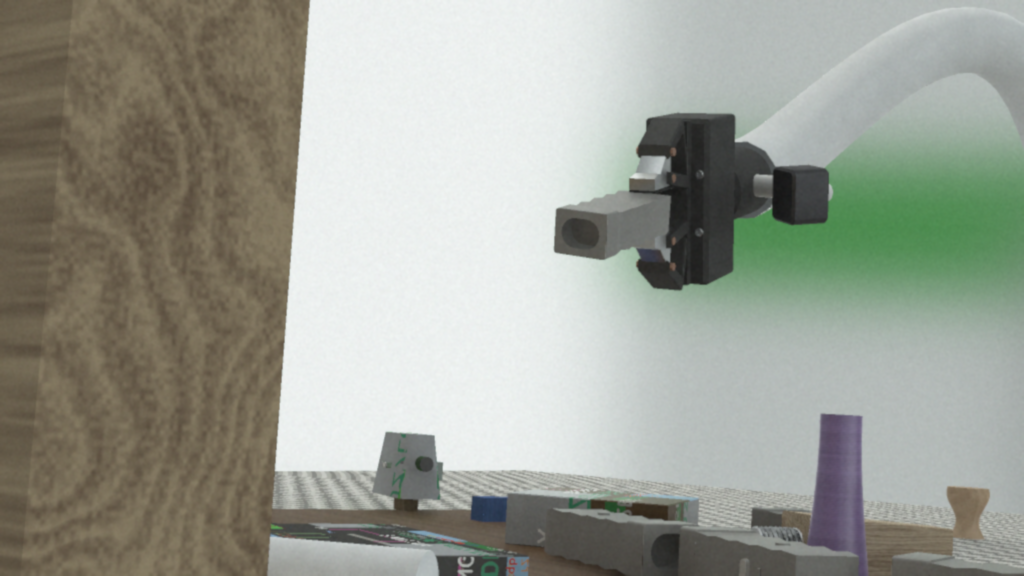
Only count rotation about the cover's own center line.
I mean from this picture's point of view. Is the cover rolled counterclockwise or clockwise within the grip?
Clockwise

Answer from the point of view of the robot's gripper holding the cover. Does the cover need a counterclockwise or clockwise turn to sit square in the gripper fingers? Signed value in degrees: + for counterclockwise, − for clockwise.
-4

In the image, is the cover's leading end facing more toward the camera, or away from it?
Toward
